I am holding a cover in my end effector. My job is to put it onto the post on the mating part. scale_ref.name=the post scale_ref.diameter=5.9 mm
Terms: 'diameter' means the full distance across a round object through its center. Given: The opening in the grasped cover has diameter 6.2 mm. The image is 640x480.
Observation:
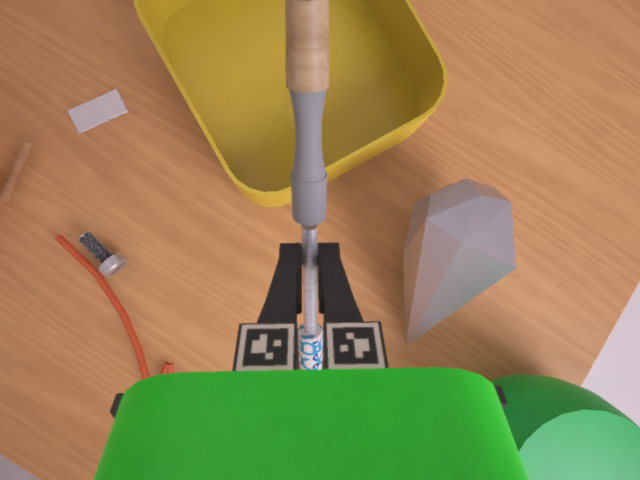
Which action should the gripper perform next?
It's lined up and straight, so guide it straight on.
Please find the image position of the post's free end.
(309, 225)
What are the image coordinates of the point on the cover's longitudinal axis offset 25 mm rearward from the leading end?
(308, 152)
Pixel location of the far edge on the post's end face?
(309, 220)
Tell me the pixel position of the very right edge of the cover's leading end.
(326, 216)
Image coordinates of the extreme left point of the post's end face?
(301, 225)
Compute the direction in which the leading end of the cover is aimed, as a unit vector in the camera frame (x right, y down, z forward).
[-0.01, 0.78, 0.62]
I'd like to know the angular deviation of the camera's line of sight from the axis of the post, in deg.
53 degrees
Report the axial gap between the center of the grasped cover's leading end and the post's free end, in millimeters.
4 mm
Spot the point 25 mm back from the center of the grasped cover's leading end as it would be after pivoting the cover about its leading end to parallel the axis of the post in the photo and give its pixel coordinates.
(308, 152)
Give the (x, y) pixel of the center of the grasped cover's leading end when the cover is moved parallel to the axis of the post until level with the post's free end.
(309, 225)
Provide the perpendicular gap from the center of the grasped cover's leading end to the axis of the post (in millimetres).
0 mm
